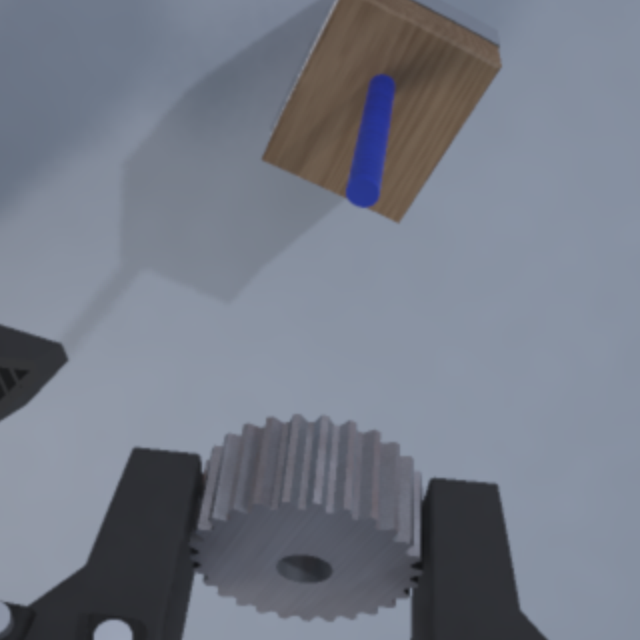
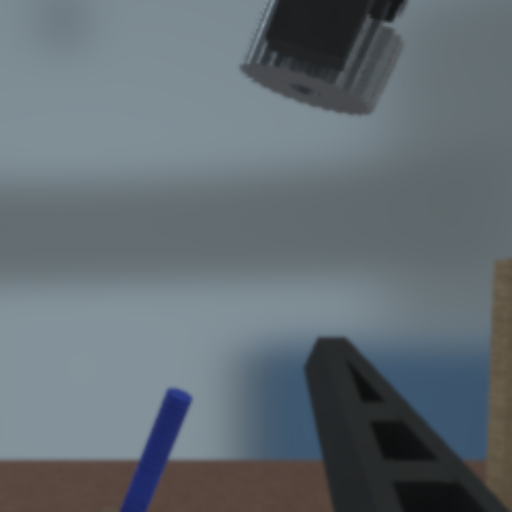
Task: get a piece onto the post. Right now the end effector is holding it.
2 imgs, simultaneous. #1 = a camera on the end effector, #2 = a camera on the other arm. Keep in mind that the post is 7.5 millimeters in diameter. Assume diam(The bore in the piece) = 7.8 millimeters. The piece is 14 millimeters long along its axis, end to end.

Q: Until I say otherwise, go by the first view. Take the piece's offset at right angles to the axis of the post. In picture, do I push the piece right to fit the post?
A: No
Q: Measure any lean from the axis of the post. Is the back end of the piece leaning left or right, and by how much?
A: Right, 4°
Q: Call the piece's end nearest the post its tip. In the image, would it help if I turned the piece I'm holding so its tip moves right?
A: Yes
